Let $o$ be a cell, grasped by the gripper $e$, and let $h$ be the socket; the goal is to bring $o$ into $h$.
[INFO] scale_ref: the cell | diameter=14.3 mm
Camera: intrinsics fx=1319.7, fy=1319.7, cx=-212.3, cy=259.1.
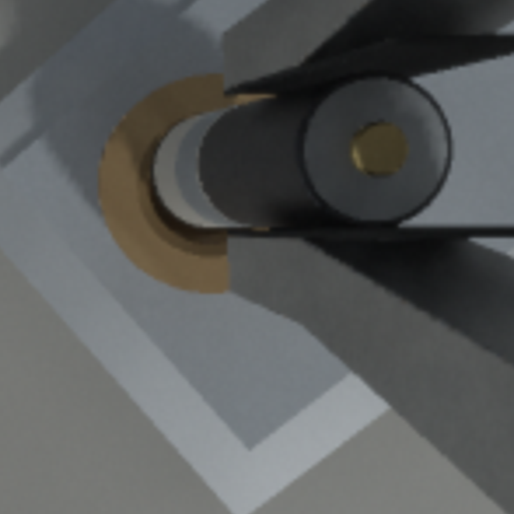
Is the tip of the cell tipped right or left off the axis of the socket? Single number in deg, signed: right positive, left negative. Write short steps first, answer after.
Tip at [205, 171]
50 mm back along its center line: [375, 149]
If it were straight, that would be at [255, 177]
The difference has a component of 122.1 px right
At about 11.69 px/mm, that's 122.1 / 11.69 = 10.4 mm
Its tail end leans asin(10.4 / 50) = 12° that way, so its tip points left
So: -12

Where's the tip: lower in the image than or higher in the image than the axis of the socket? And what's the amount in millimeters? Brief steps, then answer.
Tip at [205, 171], socket at [212, 184]
Gap along the axis ≈ 4.5 mm
Pushed straight in, it lands at [202, 170]
Its miss has a component of 13.7 px toward the top of the picture
Scale that way ≈ 7.62 px/mm
Offset = 13.7 / 7.62 = 1.8 mm
So: Higher, 1.8 mm

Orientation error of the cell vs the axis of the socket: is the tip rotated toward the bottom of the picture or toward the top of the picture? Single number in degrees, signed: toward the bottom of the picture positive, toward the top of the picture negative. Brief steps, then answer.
Tip at [205, 171]
50 mm back along its center line: [375, 149]
If it were straight, that would be at [255, 177]
The difference has a component of 27.9 px toward the top of the picture
At about 11.03 px/mm, that's 27.9 / 11.03 = 2.5 mm
Its tail end leans asin(2.5 / 50) = 3° that way, so its tip points toward the bottom of the picture
So: +3

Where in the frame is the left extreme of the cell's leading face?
[150, 170]

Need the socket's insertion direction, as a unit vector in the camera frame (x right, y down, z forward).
[0.22, -0.08, 0.97]

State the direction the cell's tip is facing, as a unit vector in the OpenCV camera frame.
[0.01, -0.03, 1.00]

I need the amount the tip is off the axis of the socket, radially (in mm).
2.2 mm
